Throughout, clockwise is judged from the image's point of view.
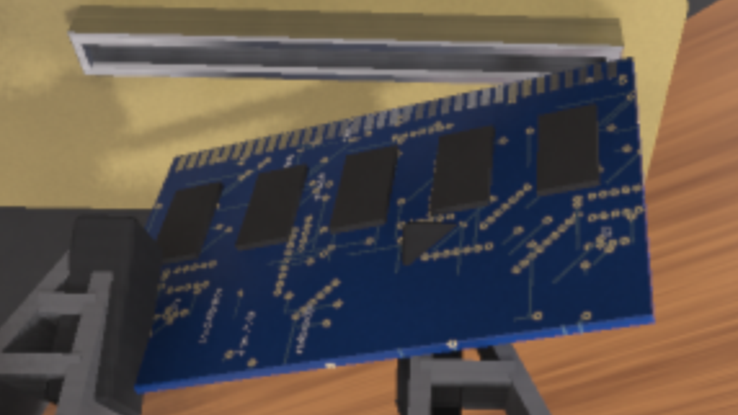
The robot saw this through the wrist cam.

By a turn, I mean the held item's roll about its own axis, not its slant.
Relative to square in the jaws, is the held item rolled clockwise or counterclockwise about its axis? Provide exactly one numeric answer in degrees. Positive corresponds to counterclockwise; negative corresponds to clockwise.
19
